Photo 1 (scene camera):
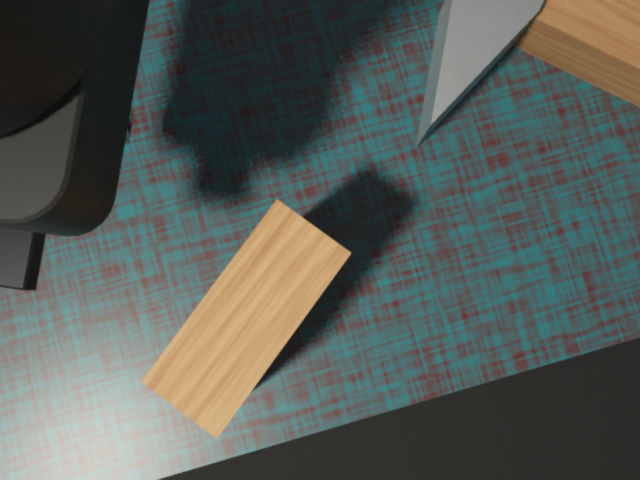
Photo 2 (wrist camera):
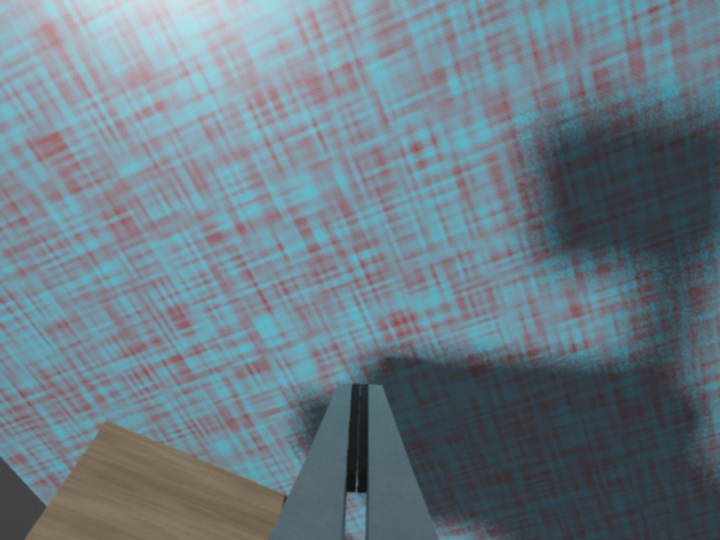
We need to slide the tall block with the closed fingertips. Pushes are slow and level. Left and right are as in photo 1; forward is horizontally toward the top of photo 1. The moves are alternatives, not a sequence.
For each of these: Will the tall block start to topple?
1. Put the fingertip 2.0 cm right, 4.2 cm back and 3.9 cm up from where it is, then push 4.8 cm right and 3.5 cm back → Yes.
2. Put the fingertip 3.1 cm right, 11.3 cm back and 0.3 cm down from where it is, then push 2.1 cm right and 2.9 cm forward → No.
